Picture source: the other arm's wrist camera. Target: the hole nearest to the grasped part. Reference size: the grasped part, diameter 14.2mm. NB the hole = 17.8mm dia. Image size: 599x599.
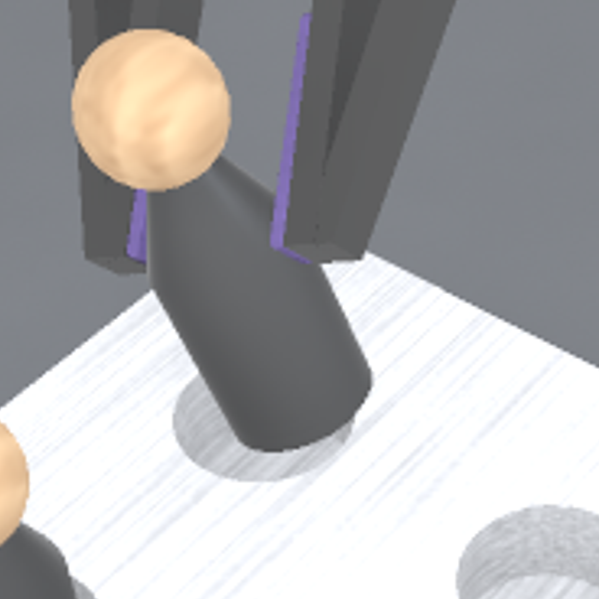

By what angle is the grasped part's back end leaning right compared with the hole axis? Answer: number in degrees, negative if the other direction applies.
-18
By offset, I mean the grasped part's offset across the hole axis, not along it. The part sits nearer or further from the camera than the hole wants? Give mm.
Nearer, 4.4 mm.
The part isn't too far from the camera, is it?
No, it isn't.
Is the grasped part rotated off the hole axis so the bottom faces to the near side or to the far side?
Near side
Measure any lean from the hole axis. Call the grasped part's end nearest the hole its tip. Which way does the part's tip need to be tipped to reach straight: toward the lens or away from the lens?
Away from the lens, by 12°.
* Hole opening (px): (264, 413)
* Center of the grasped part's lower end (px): (304, 404)
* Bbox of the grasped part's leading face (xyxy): [240, 359, 369, 451]
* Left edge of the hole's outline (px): (172, 423)
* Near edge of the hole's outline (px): (271, 481)
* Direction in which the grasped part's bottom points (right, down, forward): [0.34, 0.71, 0.62]
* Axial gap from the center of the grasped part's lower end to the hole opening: 5.3 mm
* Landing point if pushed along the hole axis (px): (308, 442)
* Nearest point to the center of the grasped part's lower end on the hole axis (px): (259, 375)
